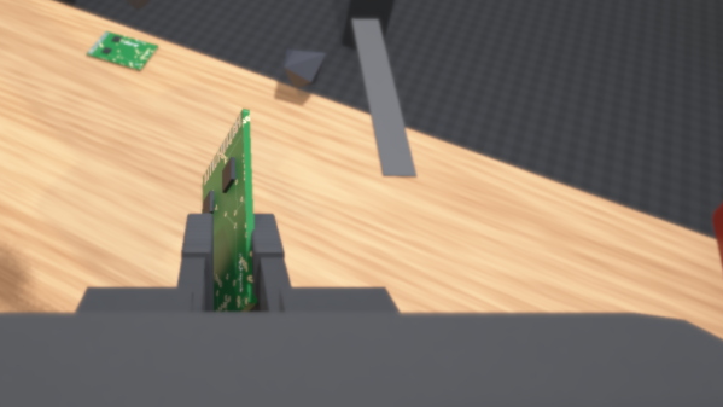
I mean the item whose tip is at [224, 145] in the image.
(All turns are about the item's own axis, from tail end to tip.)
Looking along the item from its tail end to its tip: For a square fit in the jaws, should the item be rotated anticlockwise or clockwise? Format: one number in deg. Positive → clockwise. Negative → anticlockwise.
-19

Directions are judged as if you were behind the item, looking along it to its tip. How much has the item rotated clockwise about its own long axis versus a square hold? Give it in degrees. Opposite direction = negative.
19

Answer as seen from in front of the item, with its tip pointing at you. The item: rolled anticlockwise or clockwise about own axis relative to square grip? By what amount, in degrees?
19° anticlockwise
